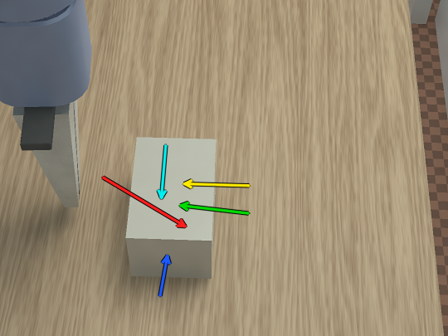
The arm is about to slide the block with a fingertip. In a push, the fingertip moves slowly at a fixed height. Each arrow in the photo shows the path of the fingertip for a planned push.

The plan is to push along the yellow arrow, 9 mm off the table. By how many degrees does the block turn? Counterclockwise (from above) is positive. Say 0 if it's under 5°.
25
